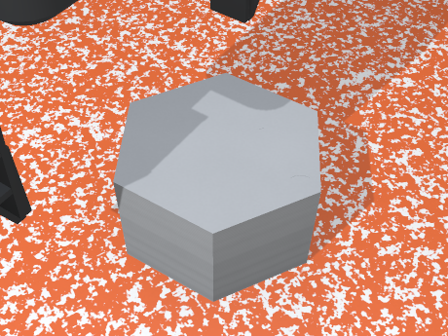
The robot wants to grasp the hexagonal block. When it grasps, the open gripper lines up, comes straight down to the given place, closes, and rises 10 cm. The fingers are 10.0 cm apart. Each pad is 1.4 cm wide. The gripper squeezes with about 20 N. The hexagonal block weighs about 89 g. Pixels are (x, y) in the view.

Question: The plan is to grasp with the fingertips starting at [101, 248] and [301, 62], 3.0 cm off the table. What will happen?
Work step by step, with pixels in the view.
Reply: Way in: clear.
The fingers overlap it by 0.4 cm from their tips.
Width at the pads: 5.8 cm
Once gripped, the pads press on it head-on.
Weight: about 89 g
Center of mass: [219, 184], 0.4 cm horizontally from the middle of where it's gripped
The pads can hold that.
Answer: It's held firmly, and lifts cleanly.
